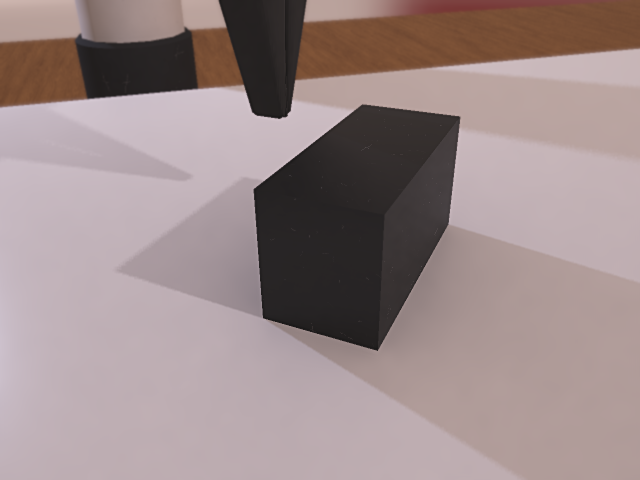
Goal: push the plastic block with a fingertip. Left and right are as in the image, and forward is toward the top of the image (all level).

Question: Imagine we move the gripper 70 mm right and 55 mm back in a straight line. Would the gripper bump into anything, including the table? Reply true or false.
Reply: true
